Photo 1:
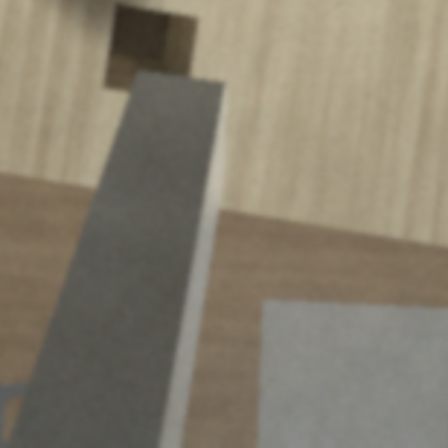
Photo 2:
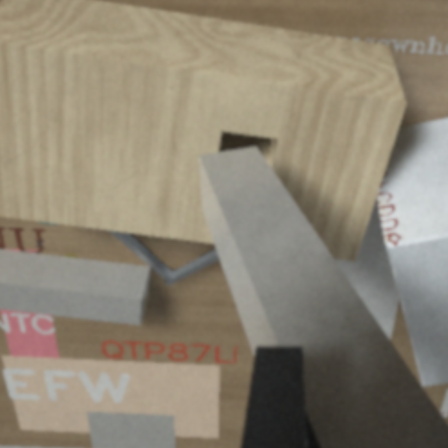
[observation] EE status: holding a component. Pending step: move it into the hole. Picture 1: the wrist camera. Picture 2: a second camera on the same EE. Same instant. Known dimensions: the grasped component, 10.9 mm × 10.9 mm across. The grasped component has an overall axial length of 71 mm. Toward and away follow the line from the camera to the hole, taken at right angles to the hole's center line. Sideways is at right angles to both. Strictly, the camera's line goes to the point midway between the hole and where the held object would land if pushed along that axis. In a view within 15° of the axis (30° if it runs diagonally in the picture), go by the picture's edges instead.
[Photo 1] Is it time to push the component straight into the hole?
No. Tilt the component's tail end 23 degrees right and 7 degrees toward the camera, pivoting on its leading end. Roll it 10 degrees clockwise, as seen from its tail end. Shift the component 5 mm toward the camera. Then slide it straight in.
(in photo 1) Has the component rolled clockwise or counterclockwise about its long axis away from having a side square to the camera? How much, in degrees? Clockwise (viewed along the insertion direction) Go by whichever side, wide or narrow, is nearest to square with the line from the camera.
12 degrees counterclockwise
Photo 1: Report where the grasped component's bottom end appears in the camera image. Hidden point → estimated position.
(182, 112)
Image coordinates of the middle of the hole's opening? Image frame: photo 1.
(150, 52)
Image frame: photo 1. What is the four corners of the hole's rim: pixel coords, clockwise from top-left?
(115, 2), (199, 16), (186, 102), (102, 88)
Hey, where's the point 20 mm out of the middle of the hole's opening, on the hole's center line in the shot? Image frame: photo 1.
(174, 95)
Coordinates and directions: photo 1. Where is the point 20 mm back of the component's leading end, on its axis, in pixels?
(155, 222)
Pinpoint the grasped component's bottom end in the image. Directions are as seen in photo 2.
(228, 176)
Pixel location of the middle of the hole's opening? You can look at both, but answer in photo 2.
(245, 156)
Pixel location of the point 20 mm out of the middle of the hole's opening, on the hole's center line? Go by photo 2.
(238, 230)
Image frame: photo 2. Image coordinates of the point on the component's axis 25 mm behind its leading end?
(263, 245)
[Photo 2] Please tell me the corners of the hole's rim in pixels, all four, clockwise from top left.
(221, 130), (277, 138), (269, 181), (214, 174)
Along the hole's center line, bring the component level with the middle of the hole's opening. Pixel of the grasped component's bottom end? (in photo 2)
(233, 139)
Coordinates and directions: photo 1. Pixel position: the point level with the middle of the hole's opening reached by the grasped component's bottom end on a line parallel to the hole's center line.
(168, 86)
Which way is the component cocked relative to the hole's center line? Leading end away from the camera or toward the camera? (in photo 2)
Away
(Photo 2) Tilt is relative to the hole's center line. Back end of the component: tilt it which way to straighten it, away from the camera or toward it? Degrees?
Away from the camera, 19°
